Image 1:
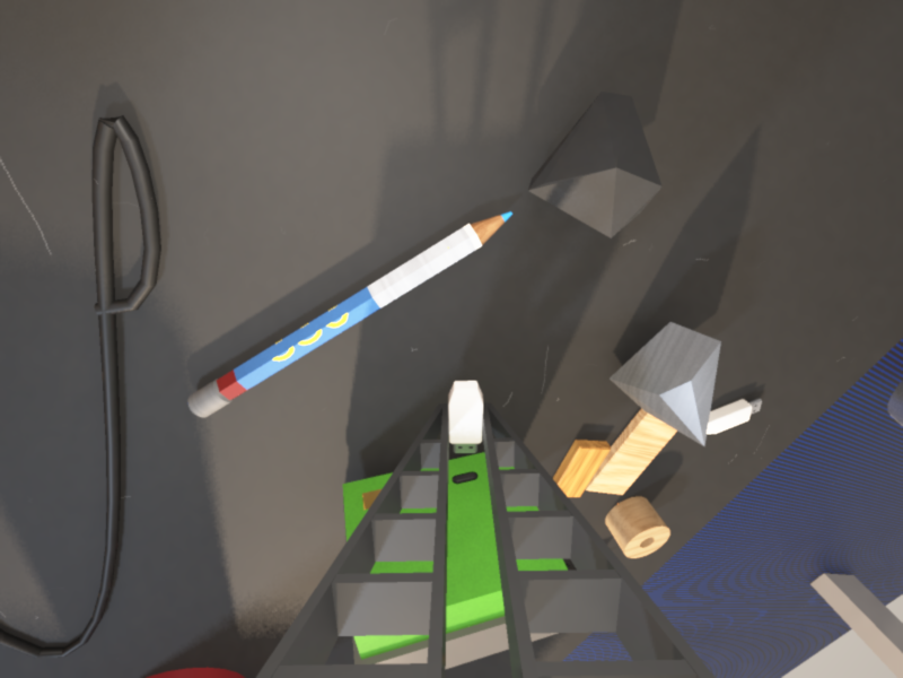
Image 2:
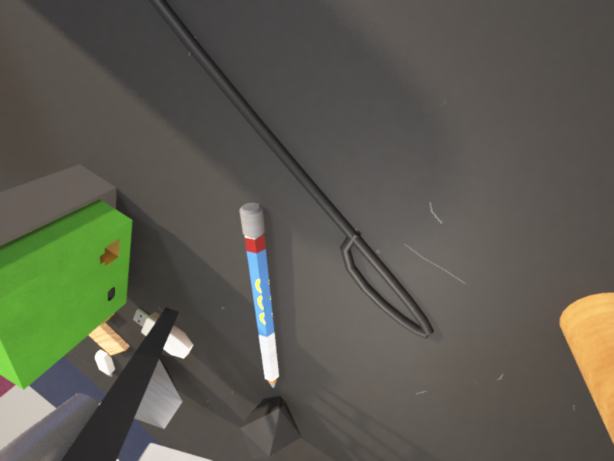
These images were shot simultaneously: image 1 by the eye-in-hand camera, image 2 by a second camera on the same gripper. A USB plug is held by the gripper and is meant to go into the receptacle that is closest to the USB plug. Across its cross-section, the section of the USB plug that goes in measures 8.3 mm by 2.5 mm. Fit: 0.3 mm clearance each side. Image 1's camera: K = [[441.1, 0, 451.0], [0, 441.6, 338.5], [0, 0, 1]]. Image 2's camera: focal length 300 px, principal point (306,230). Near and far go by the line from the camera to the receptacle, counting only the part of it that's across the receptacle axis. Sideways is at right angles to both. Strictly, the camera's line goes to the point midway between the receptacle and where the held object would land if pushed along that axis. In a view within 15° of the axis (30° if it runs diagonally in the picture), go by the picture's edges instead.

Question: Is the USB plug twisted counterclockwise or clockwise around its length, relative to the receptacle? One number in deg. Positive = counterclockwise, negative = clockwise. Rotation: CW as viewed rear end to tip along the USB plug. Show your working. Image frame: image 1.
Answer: Across its tip, its midline runs from (453,450) to (477,450)
Matched to the receptacle, that would run from (453,453) to (476,448)
So it's rolled about 15° clockwise
So: -15
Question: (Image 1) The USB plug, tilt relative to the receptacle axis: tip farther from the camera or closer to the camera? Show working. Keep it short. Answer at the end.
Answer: Tip at (465,450)
30 mm back along its center line: (465,387)
If it were straight, that would be at (464,383)
The difference has a component of 3.7 px closer to the camera
At about 2.09 px/mm, that's 3.7 / 2.09 = 1.8 mm
Its rear end leans asin(1.8 / 30) = 3° that way, so its tip points farther from the camera
So: Farther
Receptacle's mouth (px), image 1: (464,477)
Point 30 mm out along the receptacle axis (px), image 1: (464,417)
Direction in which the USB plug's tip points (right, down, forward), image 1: [0.01, 0.80, 0.60]
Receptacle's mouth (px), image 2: (111,294)
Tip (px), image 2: (136,313)
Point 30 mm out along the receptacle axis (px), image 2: (163,328)
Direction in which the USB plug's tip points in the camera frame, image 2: [-0.83, -0.56, 0.08]
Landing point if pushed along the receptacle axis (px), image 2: (109,295)
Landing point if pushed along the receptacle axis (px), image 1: (465,480)
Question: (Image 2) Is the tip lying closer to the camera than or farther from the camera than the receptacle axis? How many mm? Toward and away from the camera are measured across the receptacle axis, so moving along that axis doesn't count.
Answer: Closer, 0.5 mm
